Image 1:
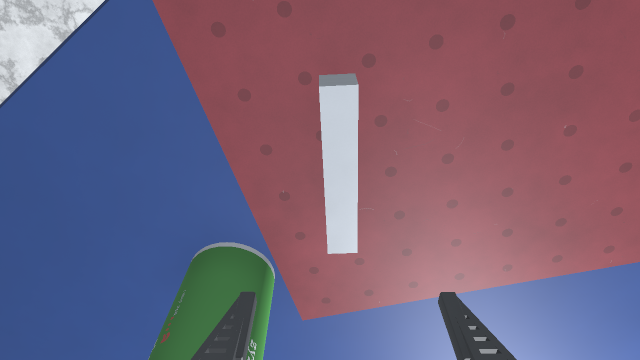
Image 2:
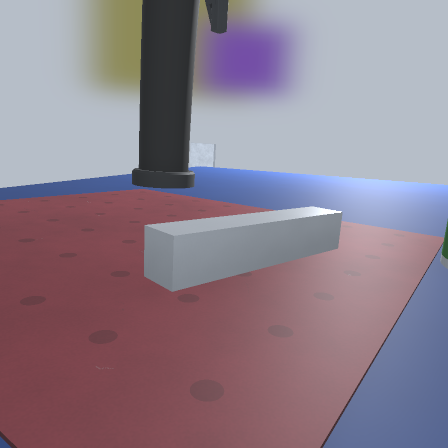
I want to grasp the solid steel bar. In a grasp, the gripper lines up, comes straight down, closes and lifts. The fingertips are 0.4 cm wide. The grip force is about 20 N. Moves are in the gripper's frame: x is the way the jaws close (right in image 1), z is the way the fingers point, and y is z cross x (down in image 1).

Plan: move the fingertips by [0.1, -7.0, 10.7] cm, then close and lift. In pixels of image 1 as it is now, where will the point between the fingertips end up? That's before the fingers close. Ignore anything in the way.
[341, 62]

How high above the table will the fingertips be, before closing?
1.4 cm

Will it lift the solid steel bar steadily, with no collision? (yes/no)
no

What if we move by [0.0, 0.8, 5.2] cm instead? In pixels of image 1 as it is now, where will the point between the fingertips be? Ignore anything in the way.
[341, 230]

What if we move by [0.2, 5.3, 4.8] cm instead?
[342, 291]

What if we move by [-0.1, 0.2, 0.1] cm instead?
[345, 299]

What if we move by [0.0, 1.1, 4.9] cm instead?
[342, 239]
